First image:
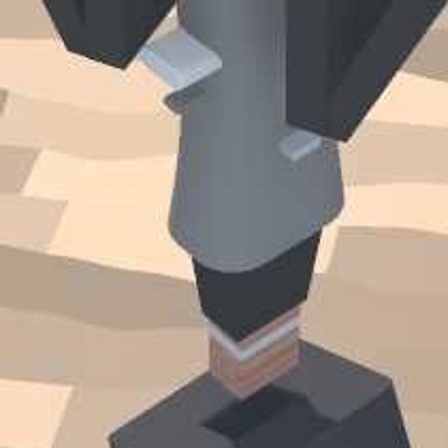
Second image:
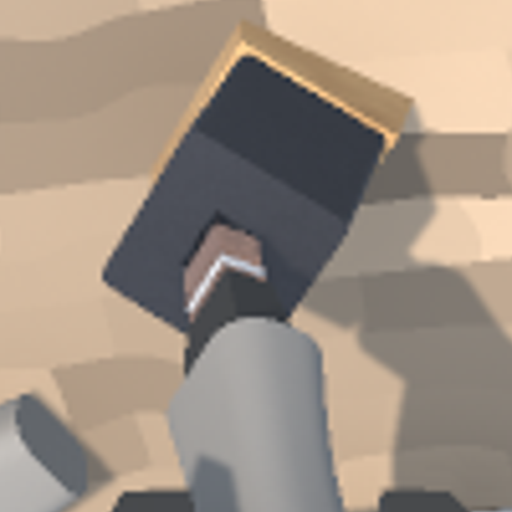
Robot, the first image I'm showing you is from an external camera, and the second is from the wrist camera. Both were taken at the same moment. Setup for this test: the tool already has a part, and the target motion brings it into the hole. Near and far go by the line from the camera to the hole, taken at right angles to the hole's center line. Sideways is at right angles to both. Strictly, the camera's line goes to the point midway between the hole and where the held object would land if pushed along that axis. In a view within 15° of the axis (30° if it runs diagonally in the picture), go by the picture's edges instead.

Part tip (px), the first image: (253, 369)
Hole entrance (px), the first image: (249, 410)
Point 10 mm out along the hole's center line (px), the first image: (218, 308)
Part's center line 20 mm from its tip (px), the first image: (256, 195)
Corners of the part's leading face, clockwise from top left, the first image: (208, 373), (266, 337), (298, 365), (240, 402)
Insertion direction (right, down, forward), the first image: [0.24, 0.88, 0.40]
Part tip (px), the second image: (219, 255)
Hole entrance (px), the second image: (220, 253)
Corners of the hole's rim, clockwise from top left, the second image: (216, 212), (259, 240), (224, 293), (181, 267)
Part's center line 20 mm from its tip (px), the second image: (246, 402)
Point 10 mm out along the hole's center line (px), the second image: (191, 303)
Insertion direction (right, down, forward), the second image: [0.35, -0.38, 0.85]
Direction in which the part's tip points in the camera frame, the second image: [0.00, -0.53, 0.85]
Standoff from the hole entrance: 3 mm
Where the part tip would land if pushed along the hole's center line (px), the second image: (227, 240)
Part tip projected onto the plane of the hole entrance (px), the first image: (262, 400)

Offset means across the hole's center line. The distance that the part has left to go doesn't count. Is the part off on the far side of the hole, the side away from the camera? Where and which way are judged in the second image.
No

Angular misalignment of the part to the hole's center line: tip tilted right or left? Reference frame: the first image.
Left

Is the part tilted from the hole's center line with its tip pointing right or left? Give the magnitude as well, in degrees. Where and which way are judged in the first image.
12° left
